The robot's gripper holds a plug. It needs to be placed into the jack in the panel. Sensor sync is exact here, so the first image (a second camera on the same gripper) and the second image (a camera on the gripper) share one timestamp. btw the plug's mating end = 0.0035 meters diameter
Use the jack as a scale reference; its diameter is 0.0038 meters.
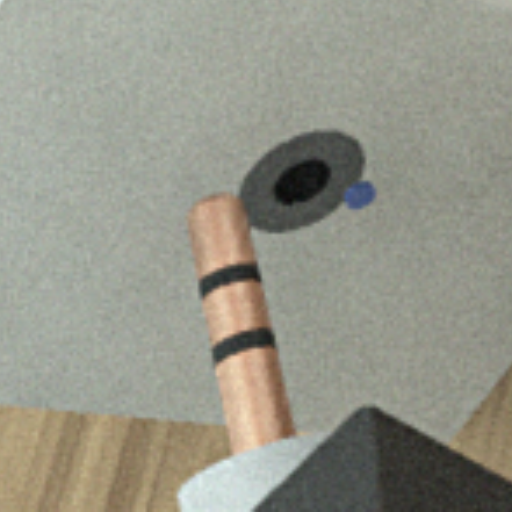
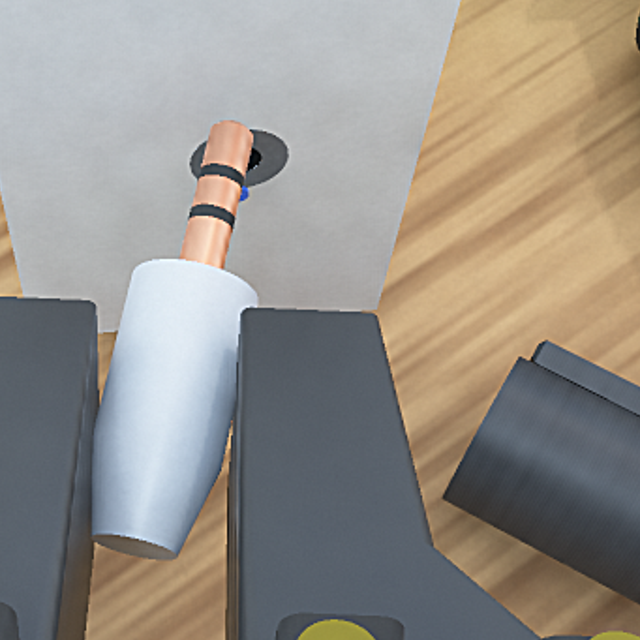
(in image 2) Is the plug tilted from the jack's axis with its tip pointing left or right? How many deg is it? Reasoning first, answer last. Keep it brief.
Tip at (233, 128)
30 mm back along its center line: (148, 487)
If it were straight, that would be at (280, 479)
The difference has a component of 133.7 px left
At about 13.98 px/mm, that's 133.7 / 13.98 = 9.6 mm
Its tail end leans asin(9.6 / 30) = 19° that way, so its tip points right
So: Right, 19 degrees
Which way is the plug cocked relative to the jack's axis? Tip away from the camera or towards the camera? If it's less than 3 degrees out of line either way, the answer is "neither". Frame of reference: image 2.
Towards
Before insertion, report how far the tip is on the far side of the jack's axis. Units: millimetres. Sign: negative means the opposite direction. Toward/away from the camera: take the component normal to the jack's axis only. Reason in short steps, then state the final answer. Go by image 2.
Image 2: tip at (233, 128), jack at (239, 159)
Image 1: tip at (212, 201), jack at (301, 181)
Let g be the gap along the axis, d the offset away from image 2's camera, and s the offset to the right in image 2
s ≈ -0.1 mm
In image 2 it looks -2.5 mm out along the axis: 0.82 g + 0.57 d = -2.5
In image 1 it looks -5.1 mm across the axis (right is positive): 0.71 d + 0.7 s = -5.1
Solving: g = 1.9 mm, d = -7.1 mm
So: -7.1
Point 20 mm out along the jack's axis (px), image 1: (437, 489)
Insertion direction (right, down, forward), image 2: [-0.10, -0.92, 0.39]
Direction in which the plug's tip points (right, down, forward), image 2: [0.21, -0.94, 0.28]
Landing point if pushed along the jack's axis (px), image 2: (230, 108)
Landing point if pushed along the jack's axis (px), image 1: (203, 175)
